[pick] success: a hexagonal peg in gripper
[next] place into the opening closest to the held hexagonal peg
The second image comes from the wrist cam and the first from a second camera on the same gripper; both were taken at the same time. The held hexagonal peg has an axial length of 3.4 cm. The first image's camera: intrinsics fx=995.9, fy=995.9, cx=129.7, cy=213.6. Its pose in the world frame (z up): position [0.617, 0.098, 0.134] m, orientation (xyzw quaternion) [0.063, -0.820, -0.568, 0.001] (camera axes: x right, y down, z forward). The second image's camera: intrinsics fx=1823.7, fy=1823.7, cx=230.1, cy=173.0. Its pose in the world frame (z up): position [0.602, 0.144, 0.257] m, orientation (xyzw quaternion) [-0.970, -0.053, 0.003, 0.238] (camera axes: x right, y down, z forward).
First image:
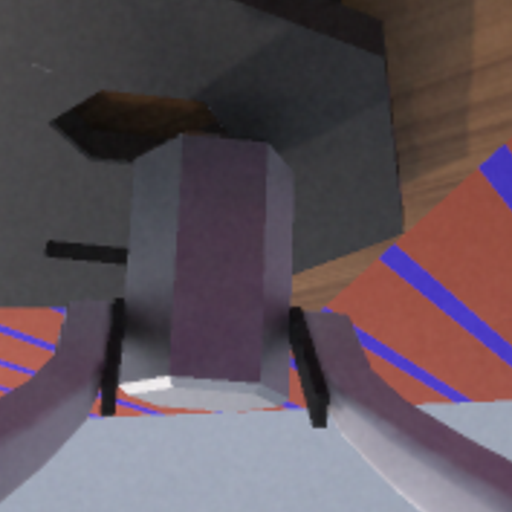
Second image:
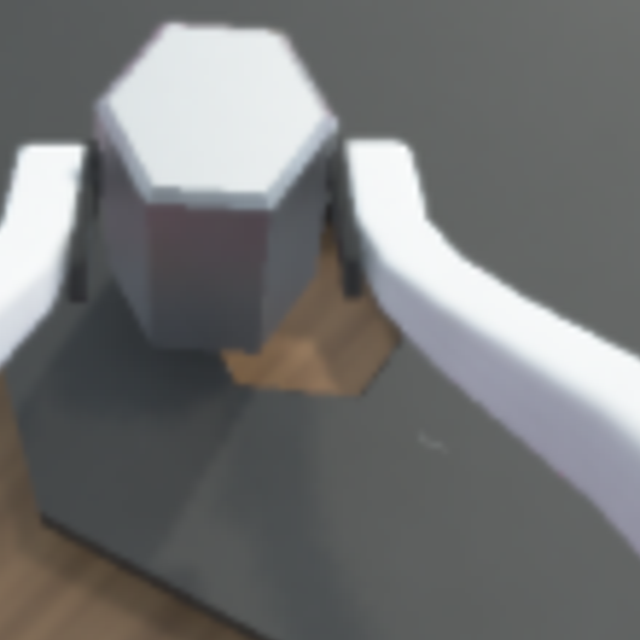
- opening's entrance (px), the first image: (142, 133)
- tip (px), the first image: (215, 158)
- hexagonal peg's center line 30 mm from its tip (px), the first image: (205, 367)
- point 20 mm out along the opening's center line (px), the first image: (132, 266)
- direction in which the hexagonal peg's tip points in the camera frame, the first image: [0.07, -0.94, 0.32]
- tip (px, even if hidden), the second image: (211, 272)
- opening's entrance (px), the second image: (306, 292)
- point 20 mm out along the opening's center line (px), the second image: (317, 212)
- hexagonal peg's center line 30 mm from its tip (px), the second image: (215, 132)
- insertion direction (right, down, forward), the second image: [-0.02, 0.46, 0.89]
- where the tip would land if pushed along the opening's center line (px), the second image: (211, 282)
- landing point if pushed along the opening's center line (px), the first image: (215, 141)
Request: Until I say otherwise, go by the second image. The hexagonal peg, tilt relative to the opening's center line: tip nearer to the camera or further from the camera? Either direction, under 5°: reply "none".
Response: none
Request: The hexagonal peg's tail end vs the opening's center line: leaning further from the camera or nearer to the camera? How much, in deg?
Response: further, 2°
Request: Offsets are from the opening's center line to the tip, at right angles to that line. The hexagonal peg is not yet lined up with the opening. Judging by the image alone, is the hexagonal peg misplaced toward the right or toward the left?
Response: Toward the left
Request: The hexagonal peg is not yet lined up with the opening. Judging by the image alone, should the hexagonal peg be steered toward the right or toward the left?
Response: Toward the right
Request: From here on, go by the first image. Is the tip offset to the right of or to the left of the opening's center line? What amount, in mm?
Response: right, 11 mm
